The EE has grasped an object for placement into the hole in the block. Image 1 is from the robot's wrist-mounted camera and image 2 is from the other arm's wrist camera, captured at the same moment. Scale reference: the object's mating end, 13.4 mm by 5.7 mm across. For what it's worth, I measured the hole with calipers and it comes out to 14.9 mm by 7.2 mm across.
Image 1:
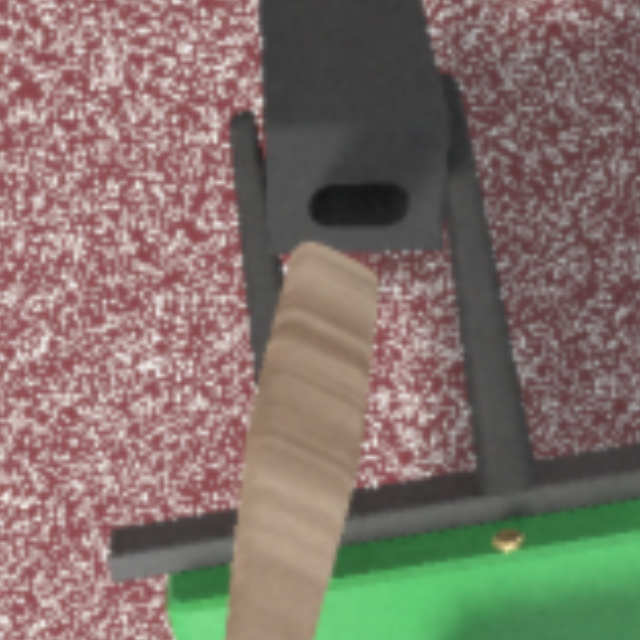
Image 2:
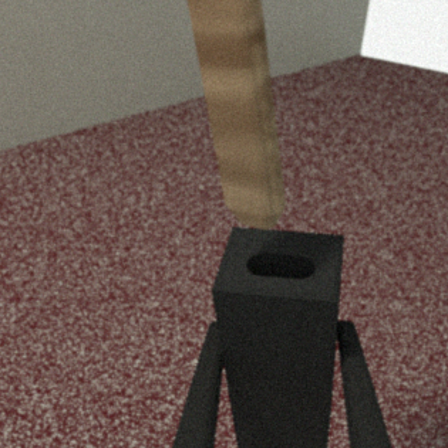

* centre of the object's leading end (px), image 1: [336, 264]
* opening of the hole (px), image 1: [359, 205]
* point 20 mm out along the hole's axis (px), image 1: [368, 278]
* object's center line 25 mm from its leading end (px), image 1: [324, 332]
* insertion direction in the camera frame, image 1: [-0.01, -0.67, 0.74]
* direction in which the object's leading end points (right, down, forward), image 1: [0.12, -0.51, 0.85]
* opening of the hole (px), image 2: [280, 265]
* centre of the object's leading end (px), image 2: [257, 223]
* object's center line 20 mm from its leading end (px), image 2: [242, 121]
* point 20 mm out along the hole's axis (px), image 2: [278, 188]
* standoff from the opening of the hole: 12.8 mm
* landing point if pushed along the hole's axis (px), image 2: [261, 270]
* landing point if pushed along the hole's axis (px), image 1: [332, 218]
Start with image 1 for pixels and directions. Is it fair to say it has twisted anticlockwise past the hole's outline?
No
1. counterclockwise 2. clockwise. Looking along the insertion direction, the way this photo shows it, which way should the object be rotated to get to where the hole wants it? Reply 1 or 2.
1
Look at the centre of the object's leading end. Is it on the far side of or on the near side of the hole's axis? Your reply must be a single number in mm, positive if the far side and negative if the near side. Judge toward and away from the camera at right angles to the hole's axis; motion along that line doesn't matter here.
1.5
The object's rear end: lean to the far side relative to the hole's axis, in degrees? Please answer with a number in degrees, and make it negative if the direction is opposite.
-11.7
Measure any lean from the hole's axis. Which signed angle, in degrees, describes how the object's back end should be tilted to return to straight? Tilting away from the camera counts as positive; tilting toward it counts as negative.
+11.7°
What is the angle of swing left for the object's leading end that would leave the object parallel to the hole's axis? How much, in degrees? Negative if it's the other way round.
5.5
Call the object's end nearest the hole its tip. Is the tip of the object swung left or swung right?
It's swung right.
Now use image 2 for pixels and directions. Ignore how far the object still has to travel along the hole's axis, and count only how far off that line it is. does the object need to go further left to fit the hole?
no
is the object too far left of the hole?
yes
